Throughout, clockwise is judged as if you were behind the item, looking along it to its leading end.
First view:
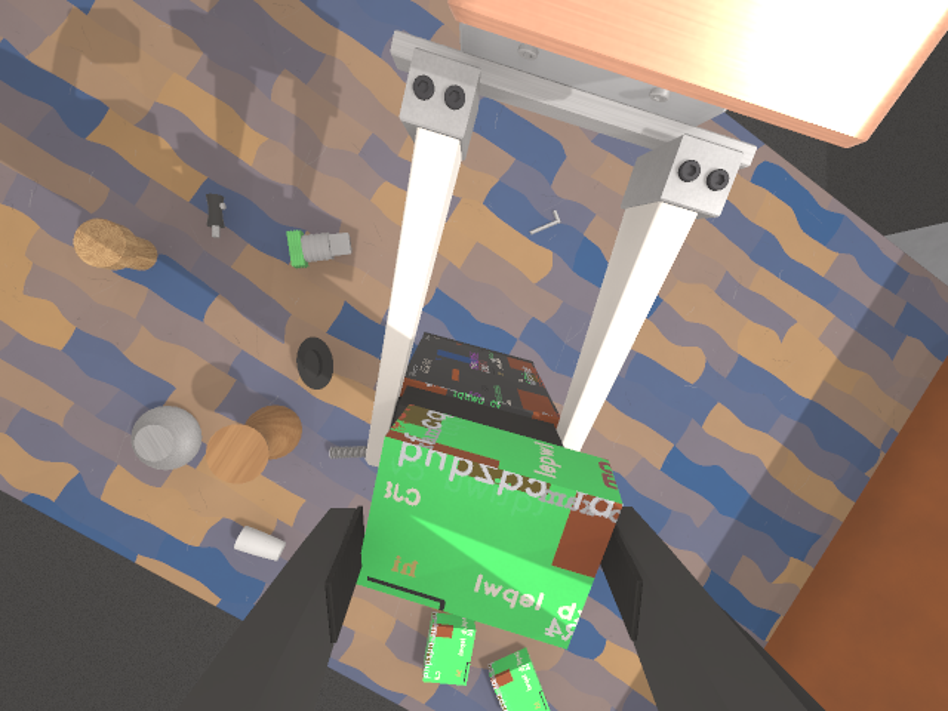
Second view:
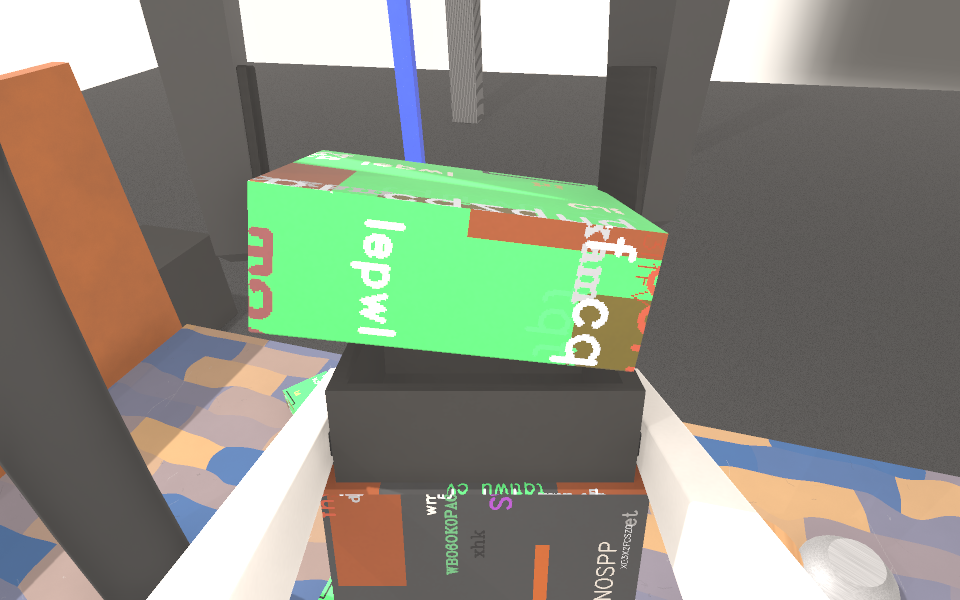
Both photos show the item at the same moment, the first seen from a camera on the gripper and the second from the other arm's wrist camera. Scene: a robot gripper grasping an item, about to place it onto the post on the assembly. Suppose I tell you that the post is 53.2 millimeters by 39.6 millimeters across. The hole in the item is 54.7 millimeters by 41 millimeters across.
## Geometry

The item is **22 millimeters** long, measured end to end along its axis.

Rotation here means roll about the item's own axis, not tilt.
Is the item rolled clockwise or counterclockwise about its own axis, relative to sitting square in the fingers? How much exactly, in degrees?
Clockwise, 14°
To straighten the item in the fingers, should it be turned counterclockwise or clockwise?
Counterclockwise
